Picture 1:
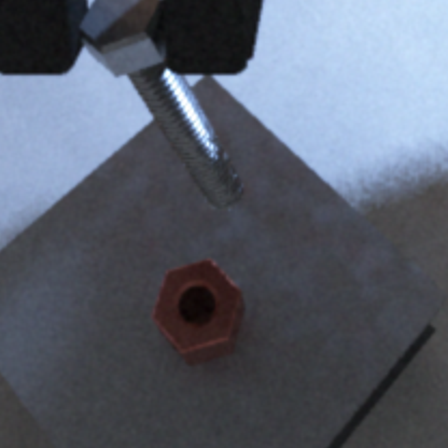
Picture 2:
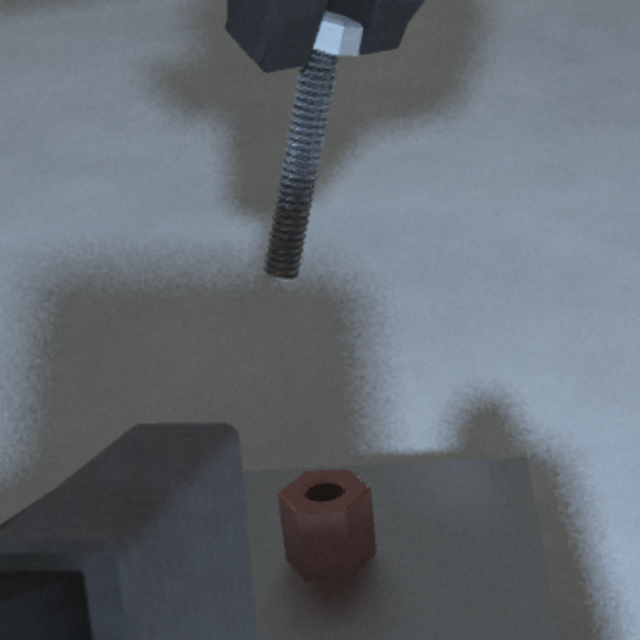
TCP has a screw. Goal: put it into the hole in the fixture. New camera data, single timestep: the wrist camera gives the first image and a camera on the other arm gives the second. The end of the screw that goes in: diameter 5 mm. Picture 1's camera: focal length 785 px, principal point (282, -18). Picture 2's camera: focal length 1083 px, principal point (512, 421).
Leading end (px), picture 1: (225, 194)
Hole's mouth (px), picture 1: (196, 303)
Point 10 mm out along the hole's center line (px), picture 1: (190, 288)
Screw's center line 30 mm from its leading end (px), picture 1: (138, 44)
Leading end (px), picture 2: (280, 275)
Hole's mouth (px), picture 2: (324, 489)
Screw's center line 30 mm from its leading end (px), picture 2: (321, 53)
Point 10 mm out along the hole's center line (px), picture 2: (318, 435)
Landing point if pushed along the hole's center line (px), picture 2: (308, 516)
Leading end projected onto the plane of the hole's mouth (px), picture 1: (239, 276)
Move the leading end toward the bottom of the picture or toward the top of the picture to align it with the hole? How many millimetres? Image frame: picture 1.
Down, 4.3 mm
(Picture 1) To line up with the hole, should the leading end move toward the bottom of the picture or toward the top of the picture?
Down
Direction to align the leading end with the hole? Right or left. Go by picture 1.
Left
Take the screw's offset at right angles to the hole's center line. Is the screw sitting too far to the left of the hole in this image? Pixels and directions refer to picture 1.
No
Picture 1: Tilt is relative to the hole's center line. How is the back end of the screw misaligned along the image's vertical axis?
Tilted up
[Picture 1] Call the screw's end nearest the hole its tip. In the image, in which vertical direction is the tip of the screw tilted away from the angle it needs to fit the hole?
Down
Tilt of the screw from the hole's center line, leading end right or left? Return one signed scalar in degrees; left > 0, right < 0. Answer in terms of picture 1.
-13
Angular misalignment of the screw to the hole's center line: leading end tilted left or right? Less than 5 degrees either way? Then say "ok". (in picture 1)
Right
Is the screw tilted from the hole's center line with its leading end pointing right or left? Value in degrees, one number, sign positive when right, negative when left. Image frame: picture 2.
-16
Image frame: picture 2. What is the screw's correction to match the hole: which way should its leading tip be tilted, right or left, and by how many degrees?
Right, 16 degrees
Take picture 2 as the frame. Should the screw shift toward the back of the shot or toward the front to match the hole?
Toward the back
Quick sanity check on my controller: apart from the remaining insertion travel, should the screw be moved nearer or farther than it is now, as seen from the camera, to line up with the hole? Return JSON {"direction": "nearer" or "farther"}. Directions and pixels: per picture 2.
{"direction": "farther"}
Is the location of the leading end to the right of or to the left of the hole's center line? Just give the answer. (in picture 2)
Left
